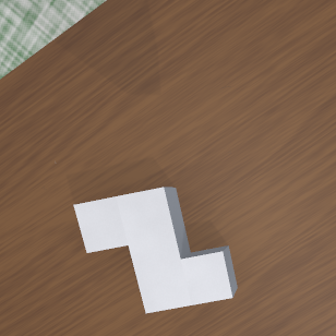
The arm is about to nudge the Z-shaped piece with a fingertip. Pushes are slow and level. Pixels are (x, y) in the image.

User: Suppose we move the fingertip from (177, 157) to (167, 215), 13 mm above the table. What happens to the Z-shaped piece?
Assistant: It slides along with almost no turn.
